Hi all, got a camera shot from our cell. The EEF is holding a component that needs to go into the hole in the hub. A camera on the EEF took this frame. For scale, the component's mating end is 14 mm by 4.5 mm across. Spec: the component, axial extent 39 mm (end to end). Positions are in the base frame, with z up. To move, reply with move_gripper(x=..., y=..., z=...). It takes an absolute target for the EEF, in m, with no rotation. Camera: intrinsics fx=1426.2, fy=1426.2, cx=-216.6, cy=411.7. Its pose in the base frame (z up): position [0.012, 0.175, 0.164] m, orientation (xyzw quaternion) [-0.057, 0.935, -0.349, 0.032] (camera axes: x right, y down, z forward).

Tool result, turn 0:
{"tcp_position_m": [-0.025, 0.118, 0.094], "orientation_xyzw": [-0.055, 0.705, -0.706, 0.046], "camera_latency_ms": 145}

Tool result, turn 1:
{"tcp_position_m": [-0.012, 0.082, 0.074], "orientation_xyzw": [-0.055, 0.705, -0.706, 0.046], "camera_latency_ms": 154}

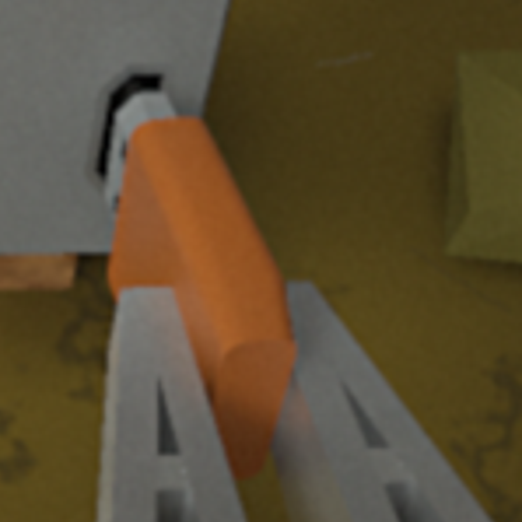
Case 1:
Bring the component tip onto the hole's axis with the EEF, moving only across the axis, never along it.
move_gripper(x=-0.012, y=0.082, z=0.074)
